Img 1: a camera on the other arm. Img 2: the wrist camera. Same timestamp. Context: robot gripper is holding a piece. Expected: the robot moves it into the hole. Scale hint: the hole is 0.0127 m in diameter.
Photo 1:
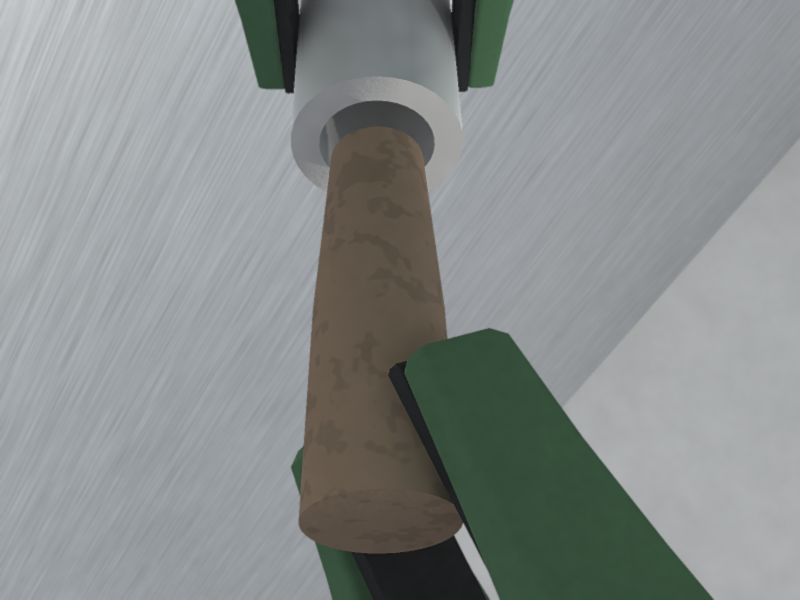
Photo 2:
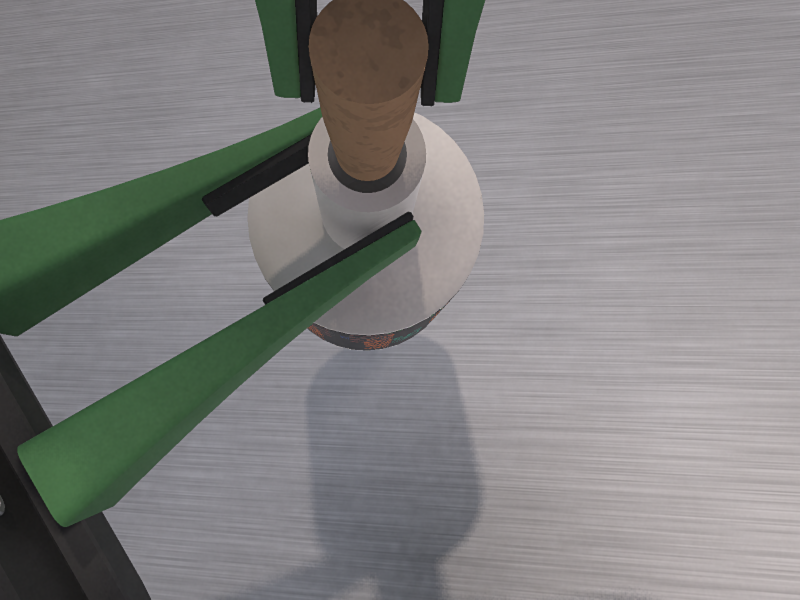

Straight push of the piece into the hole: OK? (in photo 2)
Yes. It's lined up and straight, so guide it straight in.
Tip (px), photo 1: (377, 161)
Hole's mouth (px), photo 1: (377, 145)
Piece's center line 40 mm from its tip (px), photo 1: (381, 512)
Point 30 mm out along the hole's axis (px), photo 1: (379, 380)
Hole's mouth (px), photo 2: (367, 154)
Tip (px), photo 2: (367, 149)
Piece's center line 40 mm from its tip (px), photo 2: (368, 49)
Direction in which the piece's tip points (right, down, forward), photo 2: [-0.04, 0.11, 0.99]
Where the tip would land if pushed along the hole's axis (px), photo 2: (367, 154)
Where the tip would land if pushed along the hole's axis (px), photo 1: (377, 145)
